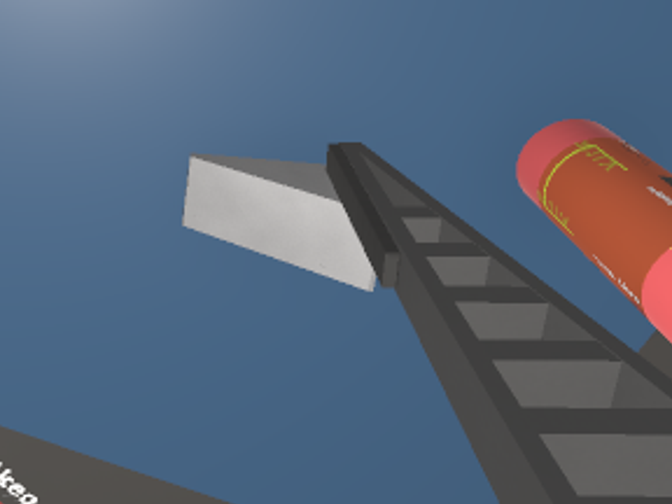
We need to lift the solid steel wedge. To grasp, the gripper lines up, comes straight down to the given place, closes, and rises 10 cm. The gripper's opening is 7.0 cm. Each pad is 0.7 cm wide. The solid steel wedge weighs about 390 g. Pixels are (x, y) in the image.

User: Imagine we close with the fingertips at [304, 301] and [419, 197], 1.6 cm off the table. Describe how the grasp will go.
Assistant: It slips out as the fingers close.
